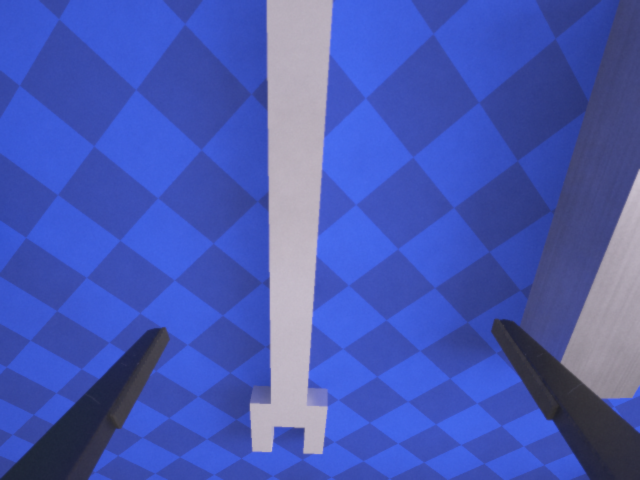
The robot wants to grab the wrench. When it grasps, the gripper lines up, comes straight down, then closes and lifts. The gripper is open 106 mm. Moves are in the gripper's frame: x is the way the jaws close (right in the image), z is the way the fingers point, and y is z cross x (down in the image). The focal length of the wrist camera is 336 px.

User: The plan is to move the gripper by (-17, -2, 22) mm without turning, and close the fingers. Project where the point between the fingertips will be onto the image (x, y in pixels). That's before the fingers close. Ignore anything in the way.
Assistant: (282, 285)

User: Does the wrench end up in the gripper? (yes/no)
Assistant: yes
